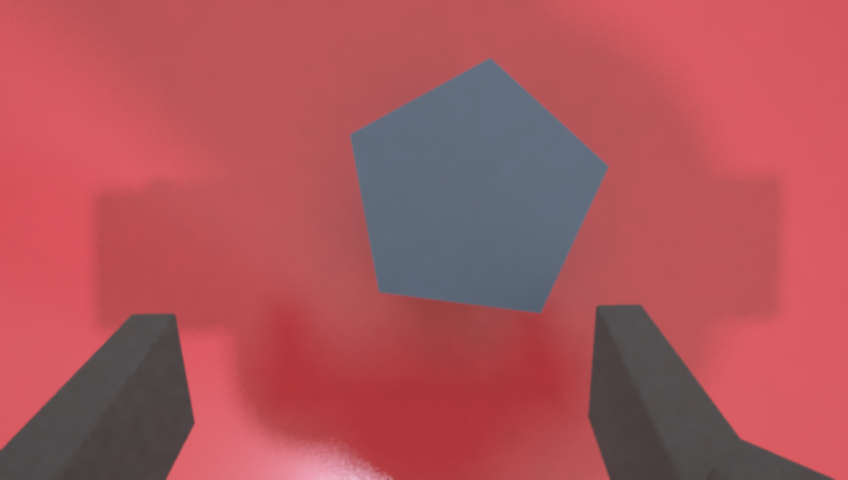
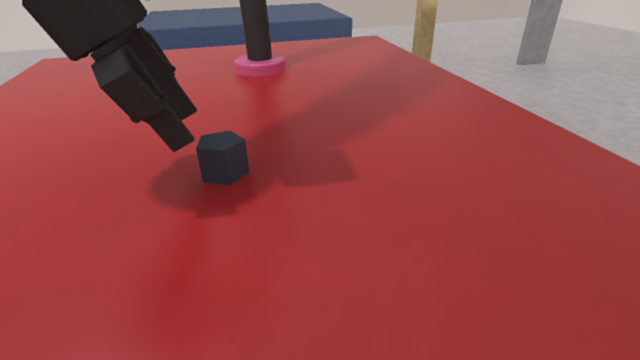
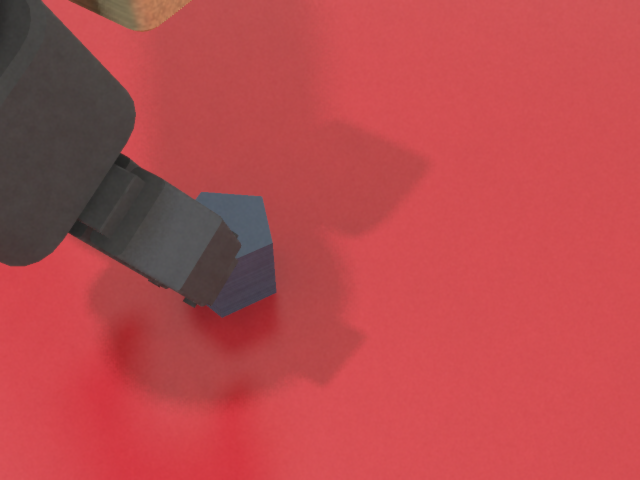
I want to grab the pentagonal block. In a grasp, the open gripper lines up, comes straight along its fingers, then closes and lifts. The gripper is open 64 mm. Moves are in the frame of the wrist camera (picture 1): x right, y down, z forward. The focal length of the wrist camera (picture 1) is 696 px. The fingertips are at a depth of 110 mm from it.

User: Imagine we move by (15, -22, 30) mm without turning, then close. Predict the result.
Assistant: It's held firmly, and lifts cleanly.
